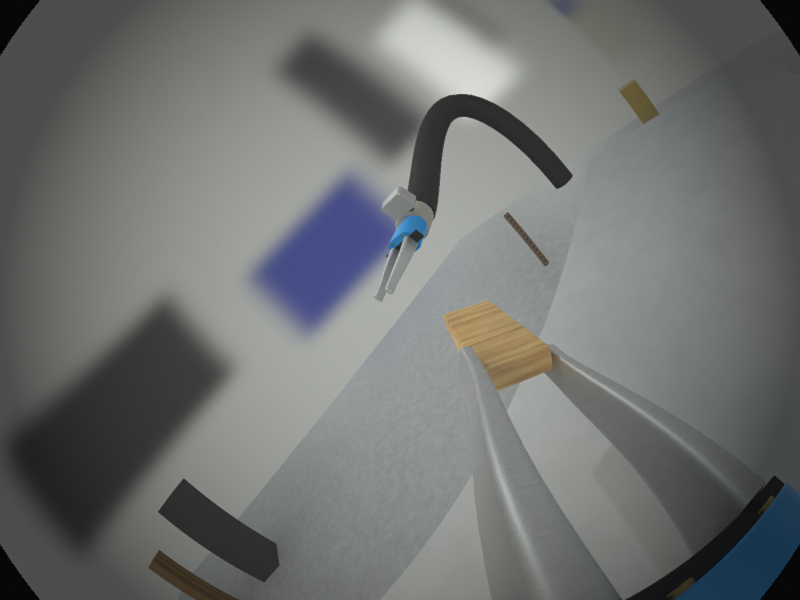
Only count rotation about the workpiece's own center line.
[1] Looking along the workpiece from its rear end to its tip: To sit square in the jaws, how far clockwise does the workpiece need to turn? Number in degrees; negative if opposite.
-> +19

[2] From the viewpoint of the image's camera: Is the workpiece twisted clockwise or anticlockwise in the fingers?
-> Anticlockwise

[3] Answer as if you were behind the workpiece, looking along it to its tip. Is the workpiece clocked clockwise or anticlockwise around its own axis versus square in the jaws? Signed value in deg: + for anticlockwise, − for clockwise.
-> +19

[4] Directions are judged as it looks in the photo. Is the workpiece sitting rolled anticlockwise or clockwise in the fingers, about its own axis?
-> Anticlockwise
